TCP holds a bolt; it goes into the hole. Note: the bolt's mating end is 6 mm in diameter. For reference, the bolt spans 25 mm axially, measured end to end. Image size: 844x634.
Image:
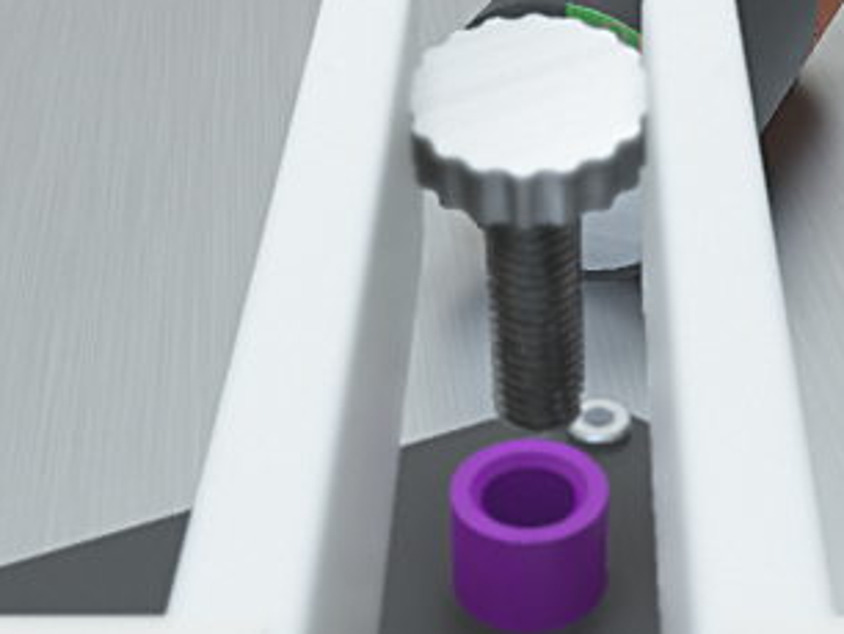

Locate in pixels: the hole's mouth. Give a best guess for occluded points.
(529, 489)
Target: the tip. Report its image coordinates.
(539, 403)
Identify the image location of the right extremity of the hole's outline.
(578, 488)
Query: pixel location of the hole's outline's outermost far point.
(529, 458)
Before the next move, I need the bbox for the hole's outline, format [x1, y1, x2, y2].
[480, 458, 577, 521]
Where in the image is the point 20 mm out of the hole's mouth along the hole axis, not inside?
(527, 225)
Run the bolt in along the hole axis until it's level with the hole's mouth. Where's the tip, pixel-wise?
(539, 521)
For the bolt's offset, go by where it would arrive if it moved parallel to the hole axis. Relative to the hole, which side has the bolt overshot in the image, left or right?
Right
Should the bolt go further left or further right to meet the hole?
left
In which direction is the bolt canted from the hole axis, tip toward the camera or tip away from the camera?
Away
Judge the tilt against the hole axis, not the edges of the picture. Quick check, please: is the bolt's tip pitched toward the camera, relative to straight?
No
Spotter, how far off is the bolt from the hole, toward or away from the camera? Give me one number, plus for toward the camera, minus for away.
+3.2 mm
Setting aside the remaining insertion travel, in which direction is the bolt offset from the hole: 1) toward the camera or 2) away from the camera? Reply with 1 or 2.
1
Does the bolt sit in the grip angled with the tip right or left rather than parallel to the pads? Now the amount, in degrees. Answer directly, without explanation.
Right, 1 degree
